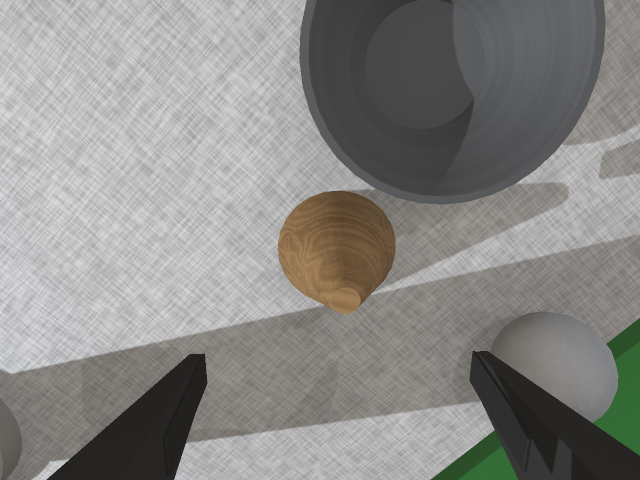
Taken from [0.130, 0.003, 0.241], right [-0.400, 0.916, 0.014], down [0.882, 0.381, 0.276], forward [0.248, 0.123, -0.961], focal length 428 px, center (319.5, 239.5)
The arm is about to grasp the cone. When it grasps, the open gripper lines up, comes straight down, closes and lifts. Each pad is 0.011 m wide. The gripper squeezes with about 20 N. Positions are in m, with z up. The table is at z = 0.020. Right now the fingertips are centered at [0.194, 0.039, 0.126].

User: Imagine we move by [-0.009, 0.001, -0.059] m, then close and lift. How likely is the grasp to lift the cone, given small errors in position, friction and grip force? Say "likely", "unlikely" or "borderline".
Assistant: likely

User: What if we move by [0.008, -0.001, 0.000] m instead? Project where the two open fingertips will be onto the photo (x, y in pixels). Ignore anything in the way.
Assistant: [195, 387] and [455, 384]

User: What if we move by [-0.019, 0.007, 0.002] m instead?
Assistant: [248, 327] and [524, 325]
